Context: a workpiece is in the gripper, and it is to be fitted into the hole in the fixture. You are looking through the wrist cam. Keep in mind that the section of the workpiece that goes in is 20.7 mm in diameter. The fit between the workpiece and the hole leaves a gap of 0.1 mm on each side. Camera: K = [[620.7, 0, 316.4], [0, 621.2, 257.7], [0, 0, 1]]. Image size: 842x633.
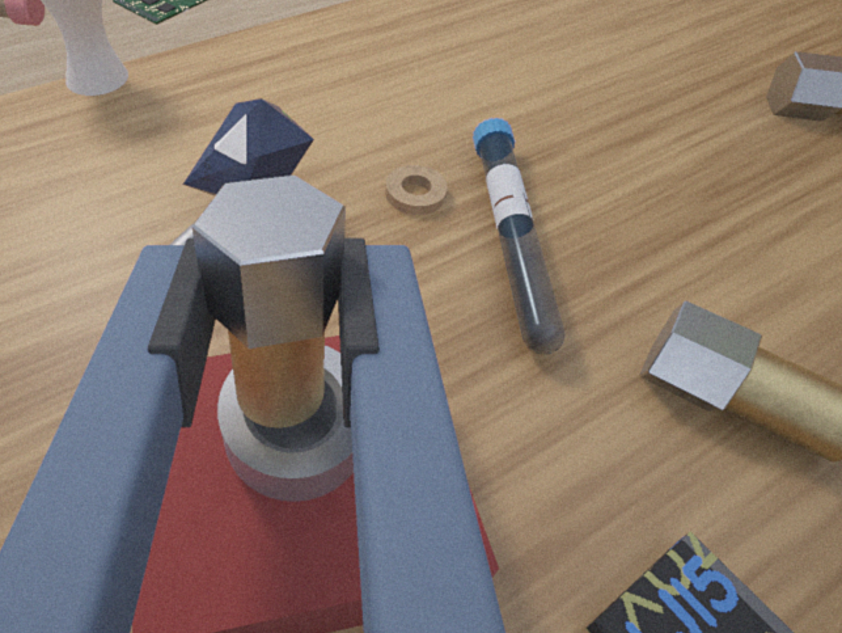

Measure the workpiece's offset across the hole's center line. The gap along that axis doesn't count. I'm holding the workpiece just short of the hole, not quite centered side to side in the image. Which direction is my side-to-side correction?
Rightward.
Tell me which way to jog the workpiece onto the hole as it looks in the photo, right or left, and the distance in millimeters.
Right, 3.1 millimeters
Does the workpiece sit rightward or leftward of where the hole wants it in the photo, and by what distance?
Leftward, 3.1 mm
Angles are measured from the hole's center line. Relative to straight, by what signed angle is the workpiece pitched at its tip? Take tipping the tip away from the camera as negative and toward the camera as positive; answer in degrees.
+8°
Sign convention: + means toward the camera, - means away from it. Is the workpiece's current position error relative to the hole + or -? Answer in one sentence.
The error is -.
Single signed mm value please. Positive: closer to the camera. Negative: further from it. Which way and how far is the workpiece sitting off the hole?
-1.7
